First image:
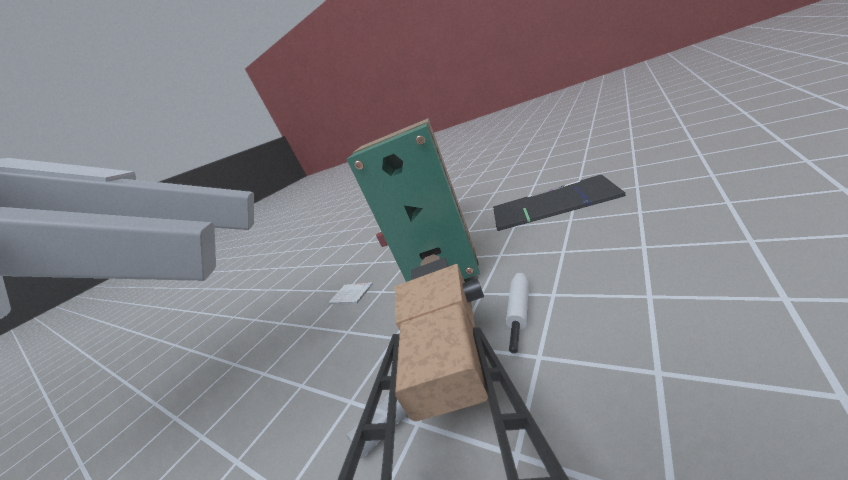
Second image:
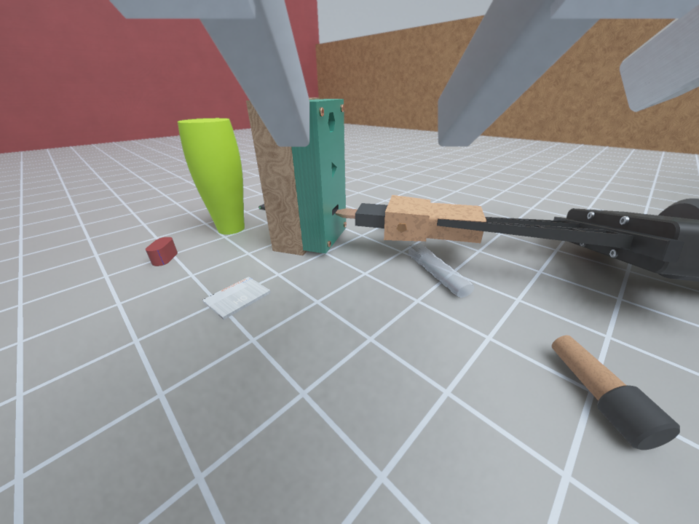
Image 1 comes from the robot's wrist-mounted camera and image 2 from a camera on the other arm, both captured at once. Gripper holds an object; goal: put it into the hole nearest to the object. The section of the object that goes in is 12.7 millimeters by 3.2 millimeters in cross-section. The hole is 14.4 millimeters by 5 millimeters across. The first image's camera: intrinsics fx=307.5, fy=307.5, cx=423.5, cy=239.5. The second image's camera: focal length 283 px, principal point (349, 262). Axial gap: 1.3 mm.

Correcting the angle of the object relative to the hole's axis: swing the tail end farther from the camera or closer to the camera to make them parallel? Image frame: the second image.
closer
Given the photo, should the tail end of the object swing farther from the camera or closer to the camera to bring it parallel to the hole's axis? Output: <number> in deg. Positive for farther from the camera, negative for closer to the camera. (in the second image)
-3
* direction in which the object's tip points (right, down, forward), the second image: [-0.97, -0.12, 0.22]
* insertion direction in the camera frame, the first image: [0.03, -0.43, 0.90]
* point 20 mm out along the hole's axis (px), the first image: (429, 269)
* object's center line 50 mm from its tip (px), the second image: (402, 217)
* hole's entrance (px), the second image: (335, 209)
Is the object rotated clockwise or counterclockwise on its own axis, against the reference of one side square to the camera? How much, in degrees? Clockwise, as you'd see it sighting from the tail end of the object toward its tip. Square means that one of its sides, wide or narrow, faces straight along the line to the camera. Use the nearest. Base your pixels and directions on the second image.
Hard to tell from this view: probably between 4° counterclockwise and 32° counterclockwise. A closer look or another angle would help.
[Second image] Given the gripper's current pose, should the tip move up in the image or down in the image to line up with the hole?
up
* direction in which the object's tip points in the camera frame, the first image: [-0.02, -0.41, 0.91]
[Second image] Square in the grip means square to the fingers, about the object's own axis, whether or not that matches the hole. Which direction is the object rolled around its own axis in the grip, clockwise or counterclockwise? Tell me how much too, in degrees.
counterclockwise, 17°
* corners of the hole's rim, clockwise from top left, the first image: (418, 253), (439, 246), (442, 253), (421, 260)
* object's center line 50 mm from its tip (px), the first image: (433, 303)
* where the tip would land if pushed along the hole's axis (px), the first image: (430, 255)
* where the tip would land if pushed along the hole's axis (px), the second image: (335, 212)
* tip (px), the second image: (336, 212)
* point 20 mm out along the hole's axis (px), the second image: (360, 212)
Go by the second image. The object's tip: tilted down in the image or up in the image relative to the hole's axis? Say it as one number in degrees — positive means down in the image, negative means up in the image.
1
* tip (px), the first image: (430, 256)
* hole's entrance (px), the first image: (430, 253)
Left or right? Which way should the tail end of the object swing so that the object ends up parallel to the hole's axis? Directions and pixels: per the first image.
left
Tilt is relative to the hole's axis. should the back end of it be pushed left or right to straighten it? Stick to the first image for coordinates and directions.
left
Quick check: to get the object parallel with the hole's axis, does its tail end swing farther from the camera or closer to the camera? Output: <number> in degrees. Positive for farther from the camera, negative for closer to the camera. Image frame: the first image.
1
